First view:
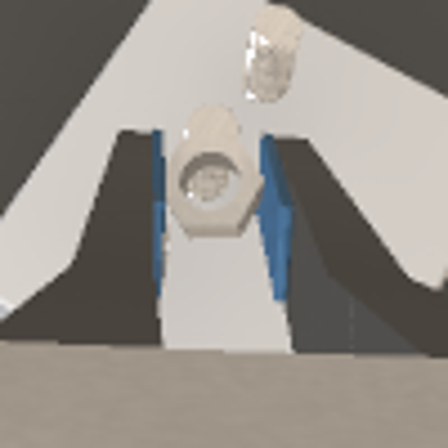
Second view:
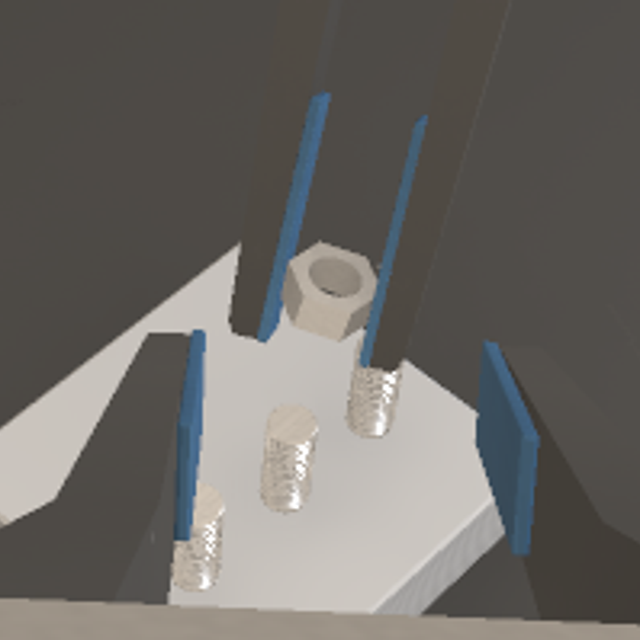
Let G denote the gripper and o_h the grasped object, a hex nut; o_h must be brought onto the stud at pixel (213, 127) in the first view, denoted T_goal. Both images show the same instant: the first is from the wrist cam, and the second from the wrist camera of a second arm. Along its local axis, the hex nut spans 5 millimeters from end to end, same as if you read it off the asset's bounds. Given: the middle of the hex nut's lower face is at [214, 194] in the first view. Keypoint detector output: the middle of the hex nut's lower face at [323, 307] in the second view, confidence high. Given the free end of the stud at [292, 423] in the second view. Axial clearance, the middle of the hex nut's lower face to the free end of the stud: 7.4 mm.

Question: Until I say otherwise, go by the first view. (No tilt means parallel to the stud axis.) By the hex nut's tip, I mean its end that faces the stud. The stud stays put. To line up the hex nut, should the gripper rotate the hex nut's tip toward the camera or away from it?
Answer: Rotate the tip 10° toward the camera.

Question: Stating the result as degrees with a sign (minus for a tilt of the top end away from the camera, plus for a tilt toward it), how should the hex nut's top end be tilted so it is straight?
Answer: -10°

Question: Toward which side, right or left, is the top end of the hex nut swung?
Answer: left

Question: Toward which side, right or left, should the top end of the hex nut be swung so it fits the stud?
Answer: right

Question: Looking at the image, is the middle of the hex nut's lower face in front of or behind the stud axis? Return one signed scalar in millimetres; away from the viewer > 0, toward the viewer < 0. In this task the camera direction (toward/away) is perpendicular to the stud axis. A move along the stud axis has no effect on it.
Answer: -11
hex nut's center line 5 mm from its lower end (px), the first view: [210, 181]
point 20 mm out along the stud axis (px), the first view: [228, 40]
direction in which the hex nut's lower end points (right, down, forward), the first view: [0.16, 0.27, 0.95]
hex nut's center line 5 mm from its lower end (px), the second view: [335, 277]
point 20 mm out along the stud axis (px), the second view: [305, 313]
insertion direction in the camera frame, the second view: [-0.03, 0.58, 0.81]
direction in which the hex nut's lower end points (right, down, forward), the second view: [-0.23, 0.64, 0.73]
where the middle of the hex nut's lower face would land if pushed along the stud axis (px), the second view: [318, 347]
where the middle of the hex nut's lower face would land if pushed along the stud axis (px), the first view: [209, 221]

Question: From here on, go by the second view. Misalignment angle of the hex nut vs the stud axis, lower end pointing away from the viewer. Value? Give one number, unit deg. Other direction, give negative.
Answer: -7

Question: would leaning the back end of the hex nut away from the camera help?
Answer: no
